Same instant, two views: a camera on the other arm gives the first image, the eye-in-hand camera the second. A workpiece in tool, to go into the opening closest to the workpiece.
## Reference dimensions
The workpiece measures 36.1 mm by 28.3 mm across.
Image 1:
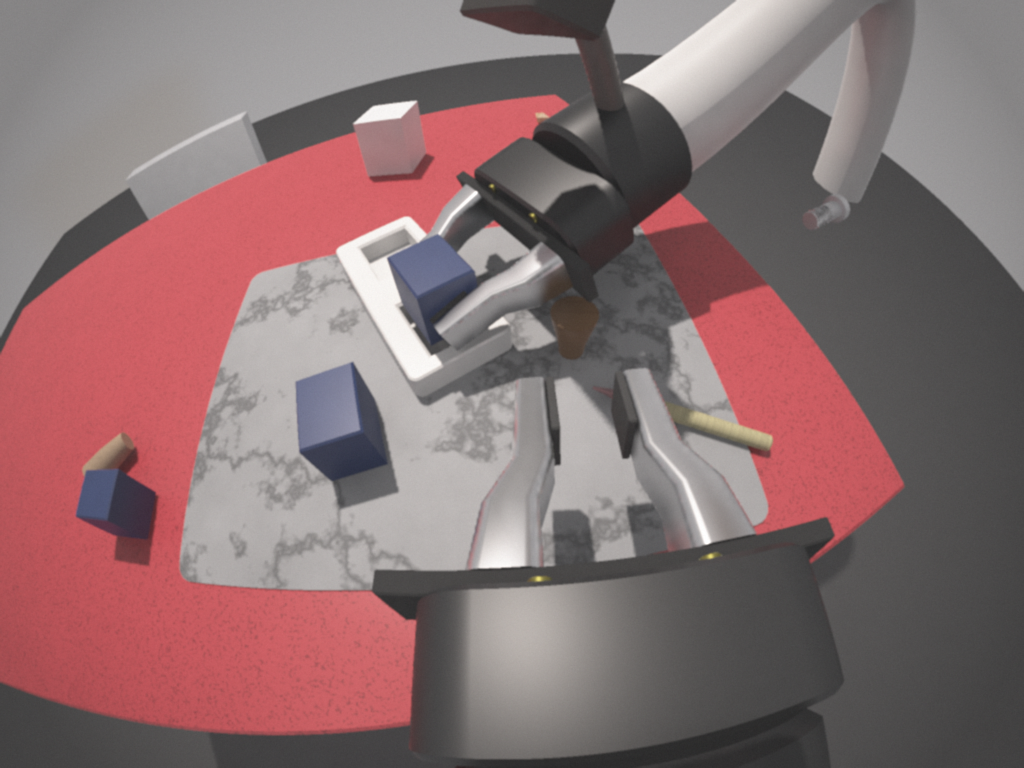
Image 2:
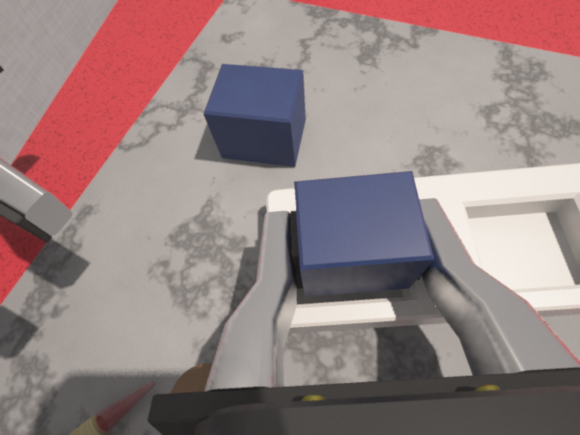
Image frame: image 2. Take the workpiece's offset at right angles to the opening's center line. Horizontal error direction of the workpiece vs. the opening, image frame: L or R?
R
